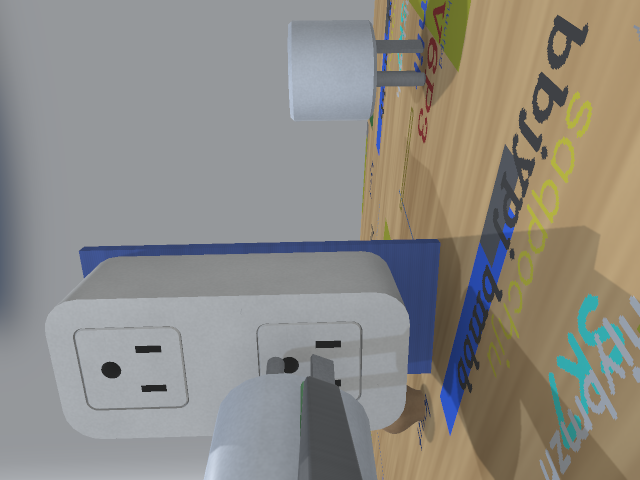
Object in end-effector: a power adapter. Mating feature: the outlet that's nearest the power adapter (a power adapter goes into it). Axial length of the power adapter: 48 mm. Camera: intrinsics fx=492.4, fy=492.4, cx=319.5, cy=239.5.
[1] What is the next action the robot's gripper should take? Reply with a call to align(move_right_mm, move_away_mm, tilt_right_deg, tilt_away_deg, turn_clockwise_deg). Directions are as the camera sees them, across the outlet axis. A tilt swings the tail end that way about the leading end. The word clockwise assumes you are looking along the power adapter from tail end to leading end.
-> align(4.1, -0.4, 0, -8, -25)
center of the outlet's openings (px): [310, 364]
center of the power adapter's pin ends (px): [295, 368]
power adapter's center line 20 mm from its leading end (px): [293, 426]
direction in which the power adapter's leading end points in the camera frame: [-0.02, -0.46, 0.89]
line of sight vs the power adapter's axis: 42 degrees
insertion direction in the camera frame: [-0.03, -0.33, 0.94]
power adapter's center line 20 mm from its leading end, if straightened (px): [294, 417]
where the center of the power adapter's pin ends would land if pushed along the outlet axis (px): [295, 365]
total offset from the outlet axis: 4.1 mm
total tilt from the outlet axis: 8 degrees
